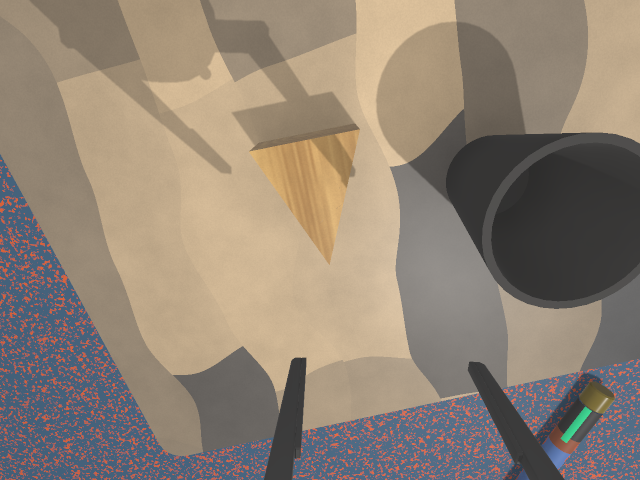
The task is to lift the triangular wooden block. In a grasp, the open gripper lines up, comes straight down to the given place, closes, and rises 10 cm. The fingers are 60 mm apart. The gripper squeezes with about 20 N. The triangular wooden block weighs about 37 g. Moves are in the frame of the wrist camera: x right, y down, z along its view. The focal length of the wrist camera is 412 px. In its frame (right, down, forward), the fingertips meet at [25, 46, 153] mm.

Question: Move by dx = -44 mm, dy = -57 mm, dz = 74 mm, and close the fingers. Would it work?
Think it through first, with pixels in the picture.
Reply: Open fingertips: [231, 218] and [340, 221]
Their height above the table: 20 mm
Way in: clear.
The fingers overlap it by 13 mm from their tips.
Width at the pads: 16 mm
Once gripped, the pads press on it about 20° from head-on.
Weight: about 37 g
Center of mass: [313, 178], 23 mm horizontally from the middle of where it's gripped
The pads can hold that.
Answer: Yes

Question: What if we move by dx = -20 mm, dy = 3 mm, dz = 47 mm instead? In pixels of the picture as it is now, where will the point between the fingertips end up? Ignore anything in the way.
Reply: [330, 341]

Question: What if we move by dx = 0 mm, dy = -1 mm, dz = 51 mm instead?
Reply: [370, 329]

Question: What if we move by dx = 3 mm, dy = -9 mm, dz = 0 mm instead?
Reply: [394, 338]

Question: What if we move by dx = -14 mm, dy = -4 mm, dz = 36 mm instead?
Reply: [343, 331]

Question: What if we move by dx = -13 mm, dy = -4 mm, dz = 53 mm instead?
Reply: [343, 323]

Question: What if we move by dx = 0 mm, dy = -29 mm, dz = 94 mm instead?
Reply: [361, 268]

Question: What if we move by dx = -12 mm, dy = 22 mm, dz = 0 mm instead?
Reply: [354, 423]

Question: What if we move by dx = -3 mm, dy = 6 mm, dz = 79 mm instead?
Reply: [358, 331]
